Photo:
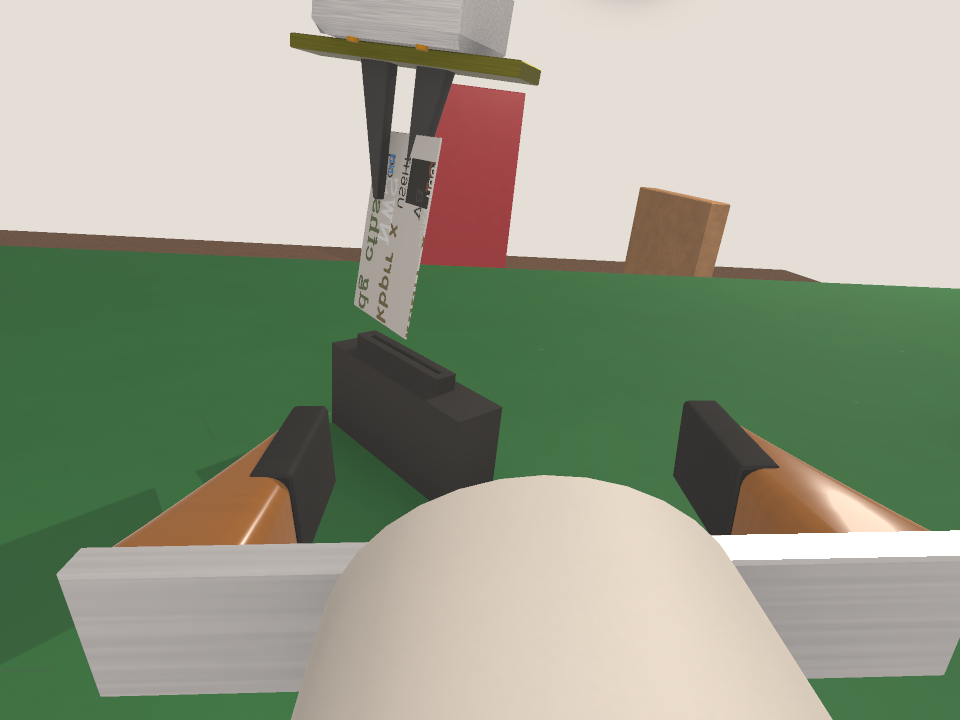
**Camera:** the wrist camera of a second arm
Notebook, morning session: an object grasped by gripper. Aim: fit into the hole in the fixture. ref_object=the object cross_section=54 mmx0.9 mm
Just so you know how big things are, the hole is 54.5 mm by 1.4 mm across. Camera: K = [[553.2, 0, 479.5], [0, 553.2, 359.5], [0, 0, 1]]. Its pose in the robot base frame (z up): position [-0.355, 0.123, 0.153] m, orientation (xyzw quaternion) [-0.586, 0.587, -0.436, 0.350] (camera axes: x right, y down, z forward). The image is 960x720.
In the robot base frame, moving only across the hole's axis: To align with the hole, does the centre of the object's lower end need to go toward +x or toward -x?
-x
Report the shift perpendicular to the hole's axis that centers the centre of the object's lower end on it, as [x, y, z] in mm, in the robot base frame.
[-11.3, -13.3, 0.0]
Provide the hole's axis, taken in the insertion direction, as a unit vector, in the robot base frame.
[0.00, 0.00, -1.00]
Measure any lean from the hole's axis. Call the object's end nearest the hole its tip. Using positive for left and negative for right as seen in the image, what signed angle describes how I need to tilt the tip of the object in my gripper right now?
-7°
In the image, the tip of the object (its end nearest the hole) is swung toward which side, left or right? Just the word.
left
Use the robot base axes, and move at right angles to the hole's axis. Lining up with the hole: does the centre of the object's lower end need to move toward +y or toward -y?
-y
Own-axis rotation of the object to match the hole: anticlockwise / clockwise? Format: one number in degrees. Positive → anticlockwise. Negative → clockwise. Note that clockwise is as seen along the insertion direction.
7
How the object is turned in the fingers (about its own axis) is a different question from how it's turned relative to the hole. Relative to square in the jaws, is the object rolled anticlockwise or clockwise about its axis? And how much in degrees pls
26° clockwise
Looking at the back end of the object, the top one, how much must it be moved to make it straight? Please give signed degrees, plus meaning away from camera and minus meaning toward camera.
-4°
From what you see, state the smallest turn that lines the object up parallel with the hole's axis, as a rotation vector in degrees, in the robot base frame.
[-7, -4, 0]
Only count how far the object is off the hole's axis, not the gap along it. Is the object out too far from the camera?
Yes
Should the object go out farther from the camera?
No
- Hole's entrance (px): (403, 352)
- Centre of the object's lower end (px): (378, 320)
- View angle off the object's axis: 75°
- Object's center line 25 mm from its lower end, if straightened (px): (379, 270)
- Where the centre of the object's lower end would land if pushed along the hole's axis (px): (377, 342)
